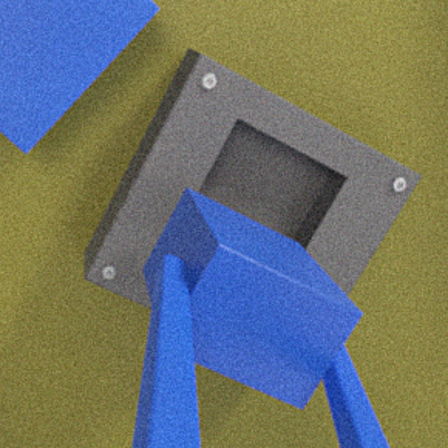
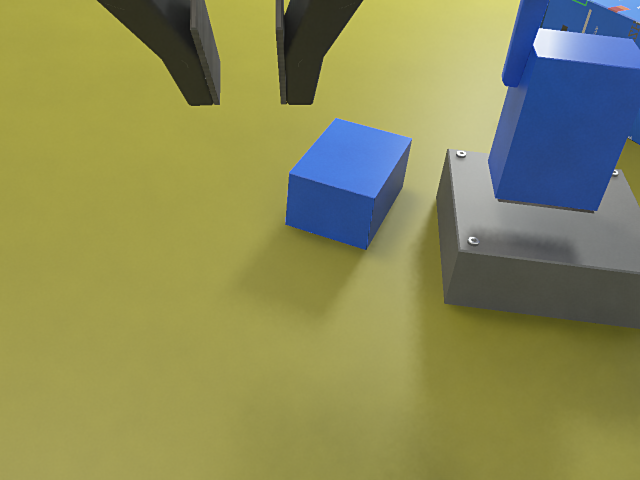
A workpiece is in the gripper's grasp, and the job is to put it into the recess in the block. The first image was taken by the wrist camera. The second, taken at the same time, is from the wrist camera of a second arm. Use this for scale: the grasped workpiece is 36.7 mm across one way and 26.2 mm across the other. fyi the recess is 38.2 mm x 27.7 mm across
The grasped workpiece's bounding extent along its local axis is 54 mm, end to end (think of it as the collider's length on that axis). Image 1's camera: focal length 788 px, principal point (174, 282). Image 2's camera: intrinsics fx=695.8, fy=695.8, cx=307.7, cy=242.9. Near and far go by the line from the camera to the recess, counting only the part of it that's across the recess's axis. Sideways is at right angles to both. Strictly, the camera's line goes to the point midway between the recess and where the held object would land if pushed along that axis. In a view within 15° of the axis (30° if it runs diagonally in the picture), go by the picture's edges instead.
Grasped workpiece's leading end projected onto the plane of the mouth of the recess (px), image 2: (529, 216)
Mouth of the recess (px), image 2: (540, 188)
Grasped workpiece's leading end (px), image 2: (539, 185)
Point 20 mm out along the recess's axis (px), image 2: (555, 146)
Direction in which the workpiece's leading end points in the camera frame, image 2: [-0.08, 0.78, 0.61]
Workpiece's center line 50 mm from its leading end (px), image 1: (259, 323)
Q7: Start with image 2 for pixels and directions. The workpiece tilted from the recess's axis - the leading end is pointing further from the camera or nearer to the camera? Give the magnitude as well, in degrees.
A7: 0°
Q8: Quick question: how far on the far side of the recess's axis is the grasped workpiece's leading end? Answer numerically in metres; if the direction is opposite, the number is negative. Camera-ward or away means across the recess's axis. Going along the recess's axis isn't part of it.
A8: -0.0227
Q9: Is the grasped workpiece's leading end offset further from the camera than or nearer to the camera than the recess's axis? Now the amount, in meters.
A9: Nearer, 0.0227 m
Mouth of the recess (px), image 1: (270, 190)
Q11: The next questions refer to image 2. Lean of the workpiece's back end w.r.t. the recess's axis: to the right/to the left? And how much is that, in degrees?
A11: 0°
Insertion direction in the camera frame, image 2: [-0.08, 0.78, 0.61]
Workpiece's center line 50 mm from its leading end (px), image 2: (583, 59)
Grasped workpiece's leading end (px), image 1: (221, 256)
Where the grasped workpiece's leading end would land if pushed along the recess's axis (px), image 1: (213, 241)
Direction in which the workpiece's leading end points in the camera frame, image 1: [-0.11, -0.33, 0.94]
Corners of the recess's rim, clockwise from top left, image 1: (237, 118), (348, 177), (300, 257), (191, 203)
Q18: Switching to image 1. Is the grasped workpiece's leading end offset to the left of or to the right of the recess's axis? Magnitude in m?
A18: Left, 0.0169 m
